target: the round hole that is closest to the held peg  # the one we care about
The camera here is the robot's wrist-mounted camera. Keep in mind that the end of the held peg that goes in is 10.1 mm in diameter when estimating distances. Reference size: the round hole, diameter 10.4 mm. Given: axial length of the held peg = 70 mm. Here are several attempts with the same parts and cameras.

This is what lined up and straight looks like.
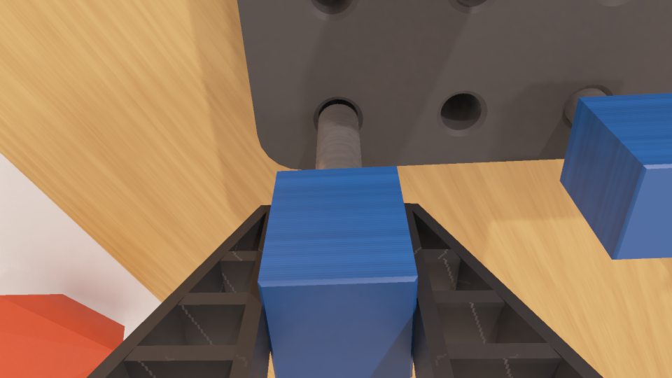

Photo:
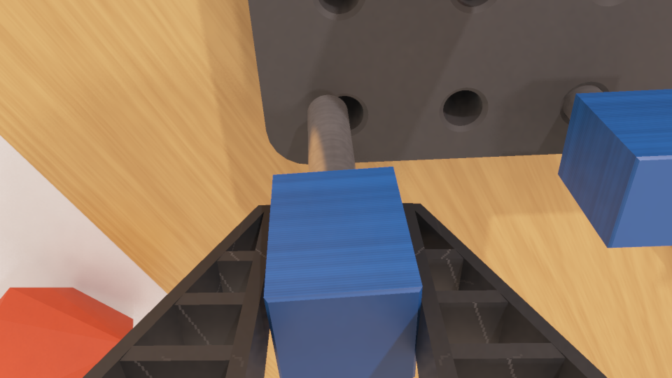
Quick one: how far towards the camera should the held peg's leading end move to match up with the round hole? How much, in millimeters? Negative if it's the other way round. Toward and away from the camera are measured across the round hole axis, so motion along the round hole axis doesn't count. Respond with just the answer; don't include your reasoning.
-4

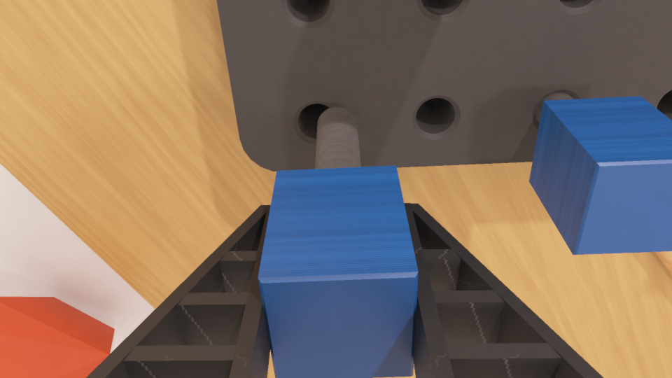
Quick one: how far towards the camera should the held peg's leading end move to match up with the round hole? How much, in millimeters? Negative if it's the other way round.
-2

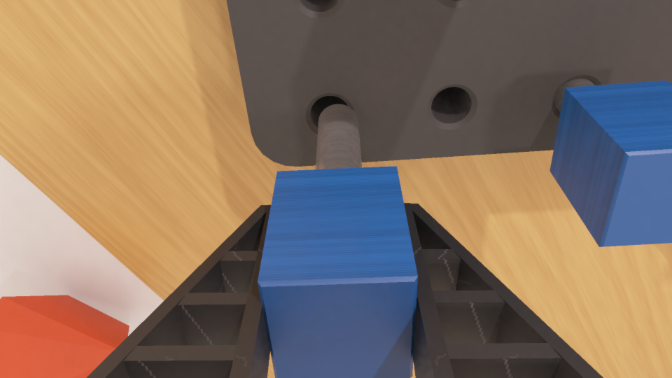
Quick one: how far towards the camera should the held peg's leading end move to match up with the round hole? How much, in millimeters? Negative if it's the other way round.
0

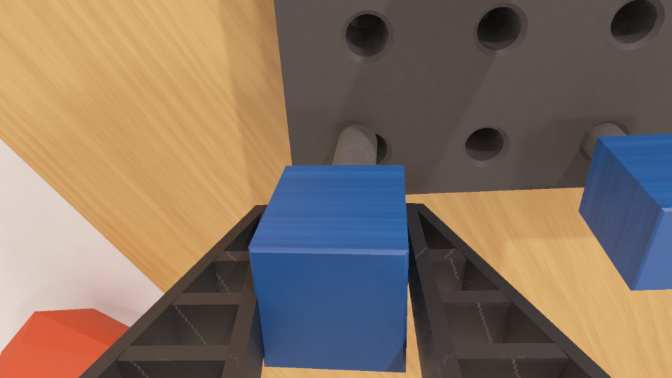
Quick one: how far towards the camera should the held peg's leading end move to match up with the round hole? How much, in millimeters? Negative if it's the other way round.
-6

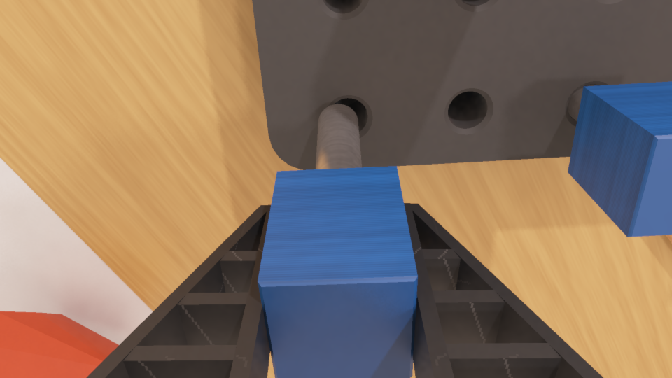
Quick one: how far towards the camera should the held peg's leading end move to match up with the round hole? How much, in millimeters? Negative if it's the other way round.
-1

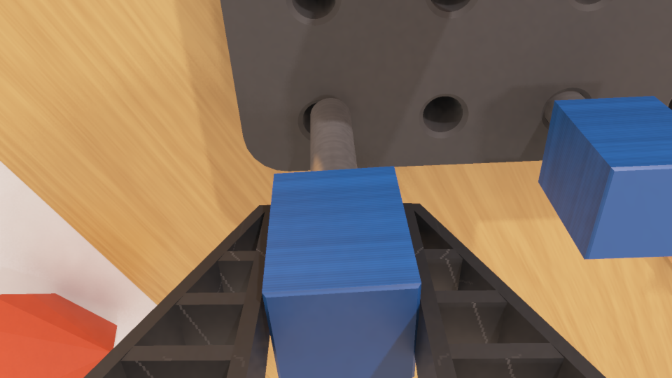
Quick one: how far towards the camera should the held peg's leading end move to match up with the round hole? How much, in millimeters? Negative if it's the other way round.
-3
